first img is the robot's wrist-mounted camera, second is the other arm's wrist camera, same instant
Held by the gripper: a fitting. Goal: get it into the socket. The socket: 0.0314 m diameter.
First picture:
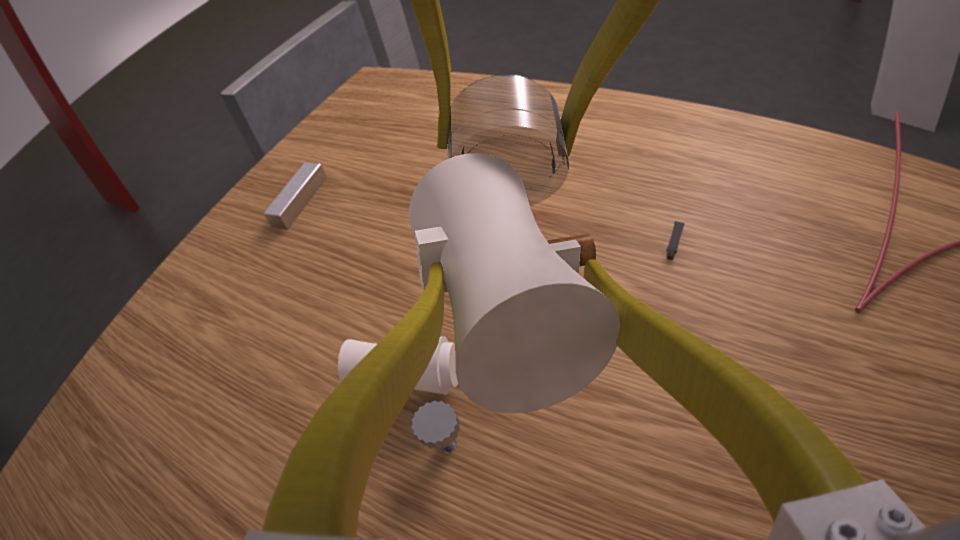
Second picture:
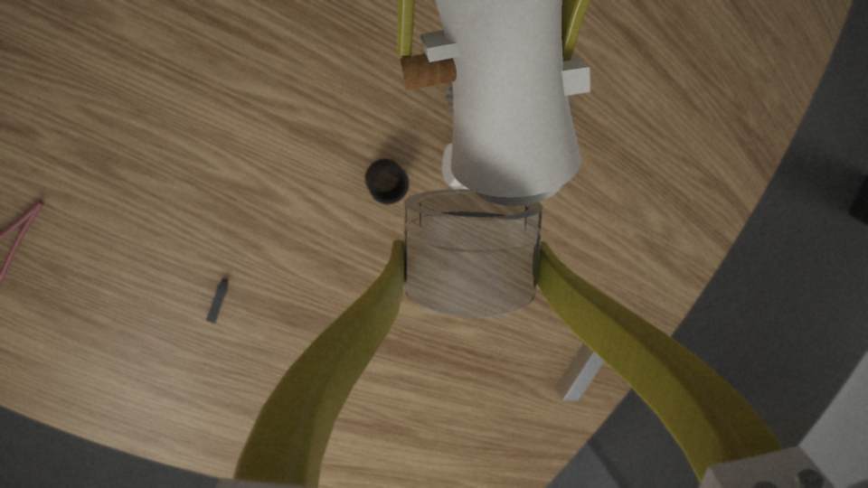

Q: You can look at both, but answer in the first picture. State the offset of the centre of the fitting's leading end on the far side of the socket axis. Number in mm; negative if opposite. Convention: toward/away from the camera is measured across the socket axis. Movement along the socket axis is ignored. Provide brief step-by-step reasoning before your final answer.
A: The first picture: tip at (464, 200), socket at (508, 171)
The second picture: tip at (517, 177), socket at (473, 202)
Let g be the gap along the axis, d the offset away from the first picture's camera, and s the offset to the right in the first picture
s ≈ -15.2 mm
In the first picture it looks 8.2 mm out along the axis: 0.73 g + 0.69 d + 0.04 s = 8.2
In the second picture it looks 8.3 mm out along the axis: 0.98 g + 0.21 d - 0.06 s = 8.3
Solving: g = 6.2 mm, d = 6.2 mm
Answer: 6.2

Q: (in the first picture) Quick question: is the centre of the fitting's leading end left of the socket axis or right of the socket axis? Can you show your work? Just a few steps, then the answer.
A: Tip at (464, 200), socket at (508, 171)
Gap along the axis ≈ 6.2 mm
Pushed straight in, it lands at (464, 186)
Its miss has a component of 45.3 px left
Scale that way ≈ 2.98 px/mm
Offset = 45.3 / 2.98 = 15.2 mm
Answer: Left

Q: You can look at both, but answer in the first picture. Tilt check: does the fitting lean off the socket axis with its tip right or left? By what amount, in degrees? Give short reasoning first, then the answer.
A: Tip at (464, 200)
50 mm back along its center line: (508, 287)
If it were straight, that would be at (467, 335)
The difference has a component of 43.8 px right
At about 3.7 px/mm, that's 43.8 / 3.7 = 11.8 mm
Its rear end leans asin(11.8 / 50) = 14° that way, so its tip points left
Answer: 14 deg left

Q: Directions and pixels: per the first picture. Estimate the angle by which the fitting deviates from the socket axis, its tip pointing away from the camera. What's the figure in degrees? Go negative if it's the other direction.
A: 21
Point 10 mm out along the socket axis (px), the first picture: (510, 193)
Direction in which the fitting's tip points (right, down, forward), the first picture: [-0.24, -0.56, 0.79]
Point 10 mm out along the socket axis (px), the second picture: (474, 168)
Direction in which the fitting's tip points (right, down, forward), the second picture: [0.17, 0.75, 0.64]
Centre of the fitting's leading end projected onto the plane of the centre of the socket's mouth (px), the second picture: (516, 197)
